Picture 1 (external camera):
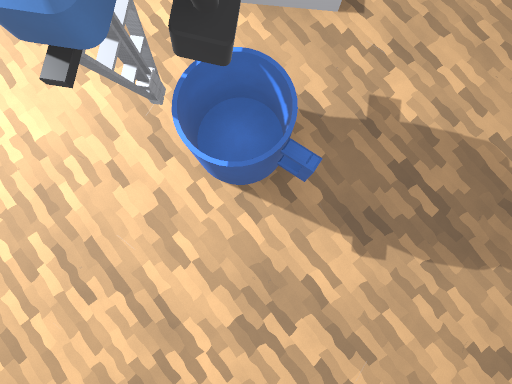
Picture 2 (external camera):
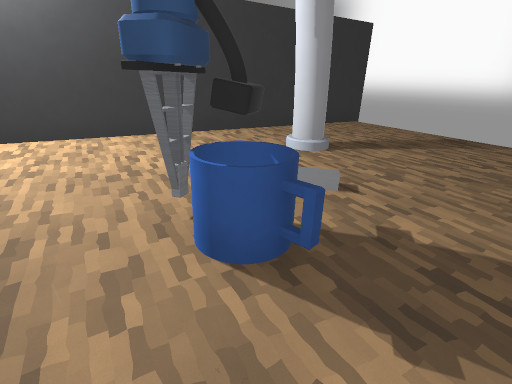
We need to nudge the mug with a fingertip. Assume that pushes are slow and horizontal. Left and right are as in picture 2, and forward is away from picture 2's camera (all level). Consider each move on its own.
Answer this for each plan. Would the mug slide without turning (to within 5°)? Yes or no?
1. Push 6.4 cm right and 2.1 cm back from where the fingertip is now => No
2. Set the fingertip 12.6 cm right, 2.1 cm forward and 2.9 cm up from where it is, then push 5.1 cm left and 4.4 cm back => No
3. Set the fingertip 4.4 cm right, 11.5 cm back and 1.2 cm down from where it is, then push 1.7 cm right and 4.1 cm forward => Yes
